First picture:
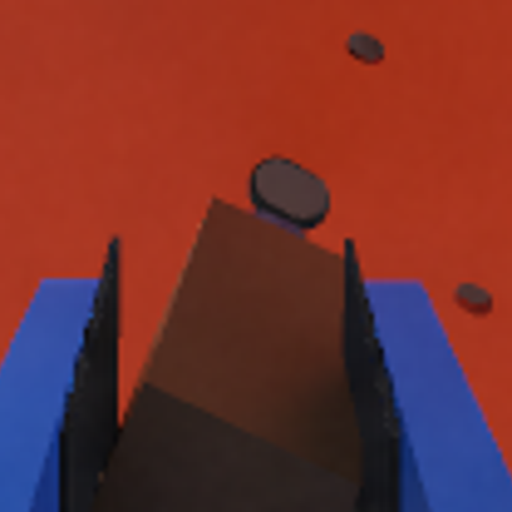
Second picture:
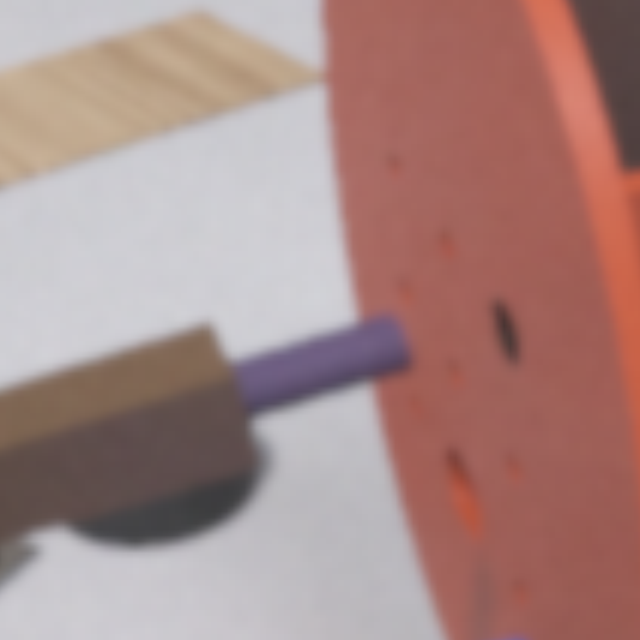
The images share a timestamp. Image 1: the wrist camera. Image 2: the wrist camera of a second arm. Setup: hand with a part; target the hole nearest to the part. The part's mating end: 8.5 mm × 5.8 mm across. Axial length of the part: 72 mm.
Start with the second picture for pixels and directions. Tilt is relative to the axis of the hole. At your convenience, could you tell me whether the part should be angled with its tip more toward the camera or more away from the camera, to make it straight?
Away
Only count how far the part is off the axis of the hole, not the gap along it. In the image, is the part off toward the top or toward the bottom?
Top
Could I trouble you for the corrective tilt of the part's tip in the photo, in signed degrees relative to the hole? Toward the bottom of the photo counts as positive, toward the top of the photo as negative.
+6°
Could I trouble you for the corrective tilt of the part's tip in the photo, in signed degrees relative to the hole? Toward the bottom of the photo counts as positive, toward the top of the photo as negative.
+6°
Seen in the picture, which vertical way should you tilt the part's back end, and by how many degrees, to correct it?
Up, 6°
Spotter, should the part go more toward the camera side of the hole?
No
